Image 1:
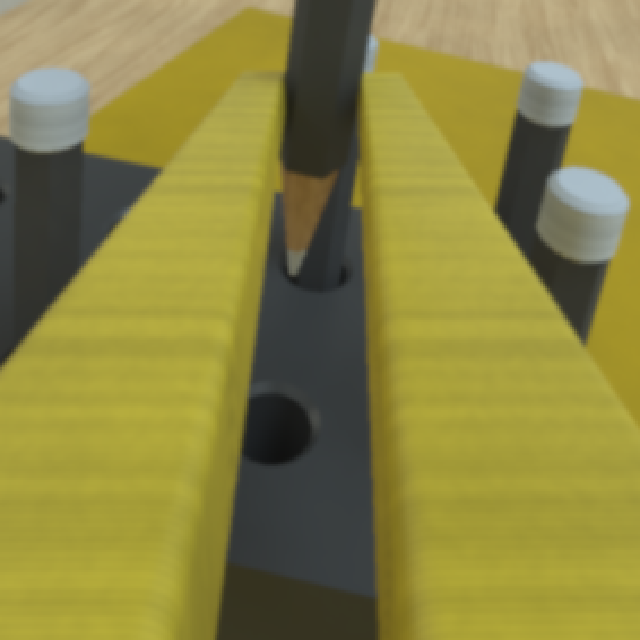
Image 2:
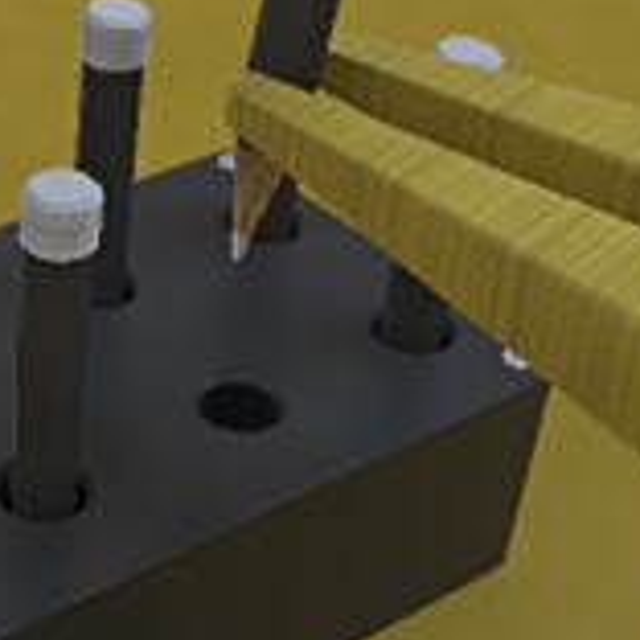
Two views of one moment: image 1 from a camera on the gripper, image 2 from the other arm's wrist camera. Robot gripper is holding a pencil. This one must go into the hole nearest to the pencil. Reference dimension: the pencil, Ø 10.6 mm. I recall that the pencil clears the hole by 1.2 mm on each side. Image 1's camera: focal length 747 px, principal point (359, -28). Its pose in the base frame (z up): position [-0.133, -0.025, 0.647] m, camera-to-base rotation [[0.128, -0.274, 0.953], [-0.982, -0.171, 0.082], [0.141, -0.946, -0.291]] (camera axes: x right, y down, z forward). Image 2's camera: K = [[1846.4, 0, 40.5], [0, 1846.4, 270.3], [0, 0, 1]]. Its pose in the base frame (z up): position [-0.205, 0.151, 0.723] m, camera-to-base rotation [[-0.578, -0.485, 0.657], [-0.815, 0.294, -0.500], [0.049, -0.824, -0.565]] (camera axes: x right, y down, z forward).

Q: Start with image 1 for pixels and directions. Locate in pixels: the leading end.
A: (292, 272)

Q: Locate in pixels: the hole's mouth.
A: (271, 421)

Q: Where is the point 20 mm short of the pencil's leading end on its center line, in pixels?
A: (309, 168)

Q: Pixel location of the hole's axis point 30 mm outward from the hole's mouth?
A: (293, 264)

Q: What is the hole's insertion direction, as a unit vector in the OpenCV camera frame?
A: [-0.14, 0.95, 0.29]

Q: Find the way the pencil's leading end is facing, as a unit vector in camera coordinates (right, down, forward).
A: [-0.15, 0.91, 0.39]

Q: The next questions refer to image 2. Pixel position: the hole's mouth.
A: (239, 401)

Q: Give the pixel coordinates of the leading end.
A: (235, 258)

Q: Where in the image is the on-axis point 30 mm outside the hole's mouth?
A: (261, 243)

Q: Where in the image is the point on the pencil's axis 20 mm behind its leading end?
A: (263, 150)

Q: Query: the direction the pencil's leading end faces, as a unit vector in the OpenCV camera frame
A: [-0.13, 0.77, 0.62]

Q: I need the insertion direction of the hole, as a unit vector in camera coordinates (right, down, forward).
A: [-0.05, 0.82, 0.56]

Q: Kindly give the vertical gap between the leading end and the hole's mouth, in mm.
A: 25

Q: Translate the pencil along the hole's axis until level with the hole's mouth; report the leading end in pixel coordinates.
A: (218, 387)

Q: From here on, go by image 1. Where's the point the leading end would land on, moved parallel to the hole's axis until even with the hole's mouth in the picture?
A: (275, 397)

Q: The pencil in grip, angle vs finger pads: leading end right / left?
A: Left

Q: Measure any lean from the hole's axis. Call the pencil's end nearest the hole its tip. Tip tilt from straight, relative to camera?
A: 6° away from the camera.

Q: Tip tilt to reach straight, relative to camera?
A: 6° toward the camera.

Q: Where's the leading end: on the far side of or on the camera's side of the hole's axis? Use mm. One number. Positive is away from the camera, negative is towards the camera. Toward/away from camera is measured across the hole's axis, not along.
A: 5

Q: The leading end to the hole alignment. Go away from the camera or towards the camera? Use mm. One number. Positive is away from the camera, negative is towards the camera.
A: -5

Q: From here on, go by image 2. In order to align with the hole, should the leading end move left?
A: No

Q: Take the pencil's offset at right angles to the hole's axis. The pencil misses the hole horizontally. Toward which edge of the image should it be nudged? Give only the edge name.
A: right

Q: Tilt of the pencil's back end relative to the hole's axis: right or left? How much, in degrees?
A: 5° right

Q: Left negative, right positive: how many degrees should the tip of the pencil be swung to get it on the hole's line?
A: 5°
